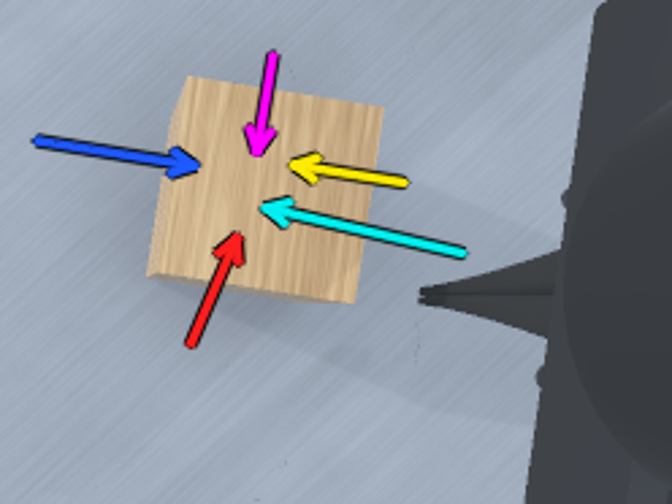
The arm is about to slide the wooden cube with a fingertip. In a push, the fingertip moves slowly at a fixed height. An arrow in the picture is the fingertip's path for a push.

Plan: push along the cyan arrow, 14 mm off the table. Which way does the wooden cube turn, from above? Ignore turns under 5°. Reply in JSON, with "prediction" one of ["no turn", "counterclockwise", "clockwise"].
{"prediction": "no turn"}

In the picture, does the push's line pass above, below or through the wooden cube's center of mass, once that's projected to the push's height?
Through it

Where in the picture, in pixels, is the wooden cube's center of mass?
(252, 201)
